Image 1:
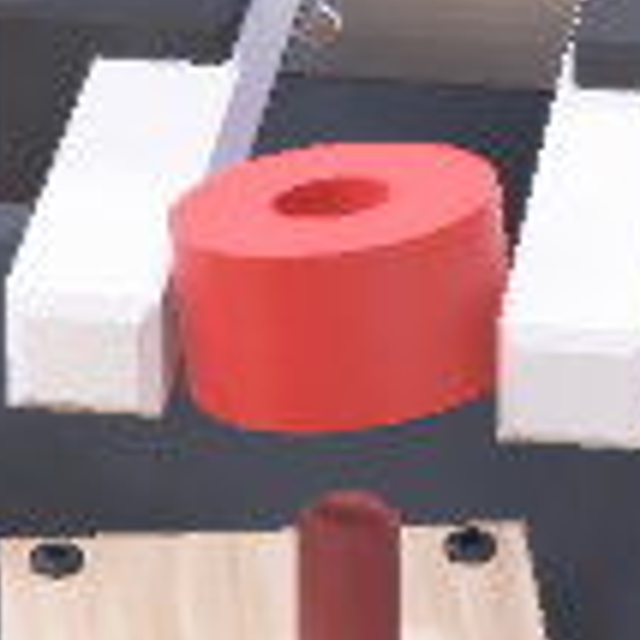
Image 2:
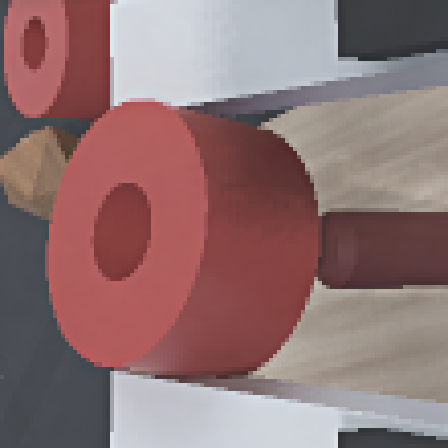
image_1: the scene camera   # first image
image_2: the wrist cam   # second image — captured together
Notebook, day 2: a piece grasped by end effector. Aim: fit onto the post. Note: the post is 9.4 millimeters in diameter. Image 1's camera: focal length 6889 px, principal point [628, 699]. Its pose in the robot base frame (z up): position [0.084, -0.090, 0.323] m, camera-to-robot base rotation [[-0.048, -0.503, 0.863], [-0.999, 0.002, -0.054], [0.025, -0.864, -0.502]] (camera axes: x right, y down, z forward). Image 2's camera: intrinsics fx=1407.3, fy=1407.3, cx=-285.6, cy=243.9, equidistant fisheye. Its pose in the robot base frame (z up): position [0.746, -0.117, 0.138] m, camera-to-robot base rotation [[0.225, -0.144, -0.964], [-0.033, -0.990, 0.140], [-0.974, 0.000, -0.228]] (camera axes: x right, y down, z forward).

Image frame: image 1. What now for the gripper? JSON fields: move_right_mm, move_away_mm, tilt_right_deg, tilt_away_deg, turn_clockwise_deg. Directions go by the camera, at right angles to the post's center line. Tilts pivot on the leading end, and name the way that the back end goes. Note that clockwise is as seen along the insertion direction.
{"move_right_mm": -0.4, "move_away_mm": -0.4, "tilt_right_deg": 7, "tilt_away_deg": -7, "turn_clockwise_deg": 0}

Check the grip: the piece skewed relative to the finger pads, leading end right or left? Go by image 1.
Right
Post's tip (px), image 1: [349, 508]
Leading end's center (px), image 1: [354, 372]
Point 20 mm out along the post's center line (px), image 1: [350, 304]
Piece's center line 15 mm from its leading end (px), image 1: [333, 209]
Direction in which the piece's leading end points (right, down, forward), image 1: [0.11, 0.91, 0.39]
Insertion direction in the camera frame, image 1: [-0.03, 0.86, 0.50]
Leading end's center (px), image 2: [234, 252]
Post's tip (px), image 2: [322, 249]
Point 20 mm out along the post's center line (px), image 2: [181, 249]
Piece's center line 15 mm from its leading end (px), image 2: [129, 233]
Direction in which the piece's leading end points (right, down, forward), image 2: [0.93, 0.14, 0.33]
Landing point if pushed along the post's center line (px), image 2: [324, 252]
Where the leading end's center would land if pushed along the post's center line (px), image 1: [353, 506]
